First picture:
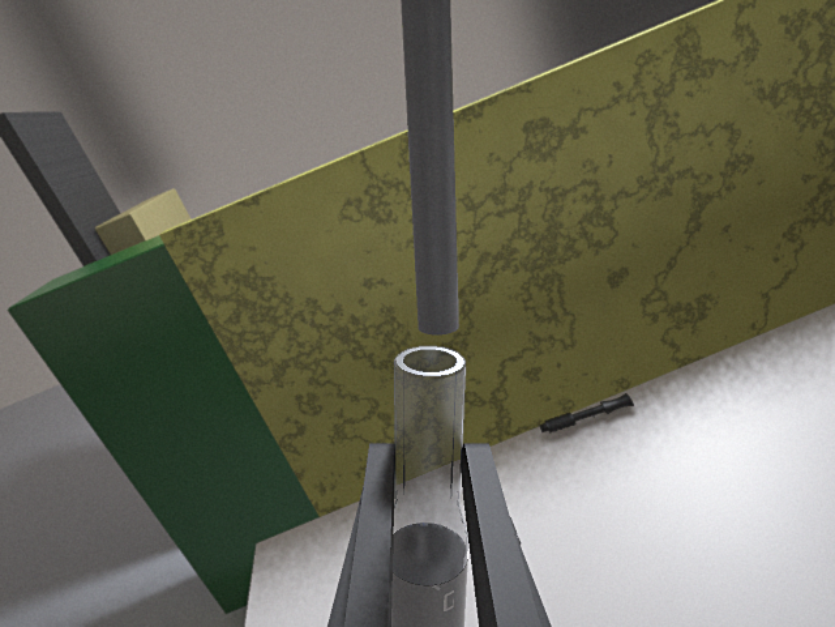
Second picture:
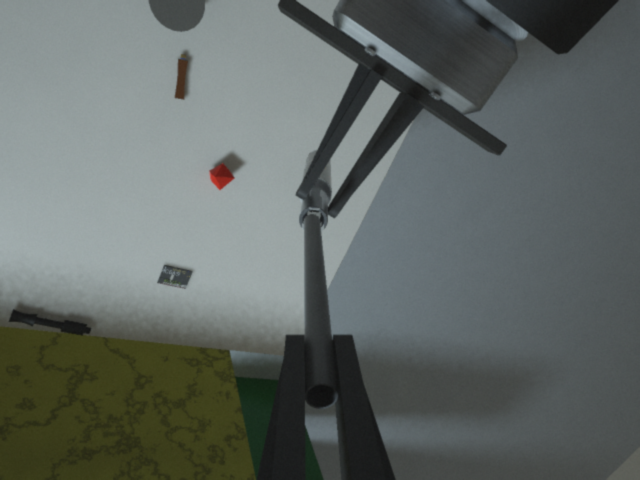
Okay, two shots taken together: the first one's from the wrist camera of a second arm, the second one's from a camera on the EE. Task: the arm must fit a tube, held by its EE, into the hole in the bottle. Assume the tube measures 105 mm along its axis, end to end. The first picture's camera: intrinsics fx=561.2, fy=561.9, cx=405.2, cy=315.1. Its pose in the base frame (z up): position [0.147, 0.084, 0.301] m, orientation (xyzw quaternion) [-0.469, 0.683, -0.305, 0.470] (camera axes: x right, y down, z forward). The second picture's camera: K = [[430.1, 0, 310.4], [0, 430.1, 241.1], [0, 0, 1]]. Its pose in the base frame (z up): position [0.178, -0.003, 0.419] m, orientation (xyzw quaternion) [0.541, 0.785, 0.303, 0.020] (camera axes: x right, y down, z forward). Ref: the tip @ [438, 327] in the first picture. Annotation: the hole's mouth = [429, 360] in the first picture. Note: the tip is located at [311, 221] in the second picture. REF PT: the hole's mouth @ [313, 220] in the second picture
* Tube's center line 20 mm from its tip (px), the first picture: [434, 216]
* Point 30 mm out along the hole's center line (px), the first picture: [433, 198]
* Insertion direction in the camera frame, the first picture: [0.00, 0.93, 0.36]
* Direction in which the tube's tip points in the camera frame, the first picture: [0.06, 0.93, 0.35]
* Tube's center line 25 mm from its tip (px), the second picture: [313, 245]
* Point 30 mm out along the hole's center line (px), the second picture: [311, 245]
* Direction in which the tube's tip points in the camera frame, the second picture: [-0.02, -0.41, 0.91]
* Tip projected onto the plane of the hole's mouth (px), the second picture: [312, 216]
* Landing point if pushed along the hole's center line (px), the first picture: [437, 363]

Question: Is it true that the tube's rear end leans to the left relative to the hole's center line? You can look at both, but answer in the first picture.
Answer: Yes

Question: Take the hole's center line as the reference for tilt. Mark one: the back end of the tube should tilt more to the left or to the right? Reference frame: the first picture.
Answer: right

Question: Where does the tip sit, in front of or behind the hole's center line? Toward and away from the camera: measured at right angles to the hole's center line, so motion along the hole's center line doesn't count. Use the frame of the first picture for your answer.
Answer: In front

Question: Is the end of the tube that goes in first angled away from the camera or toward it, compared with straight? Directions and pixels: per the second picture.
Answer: toward

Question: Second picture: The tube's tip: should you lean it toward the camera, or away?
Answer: away
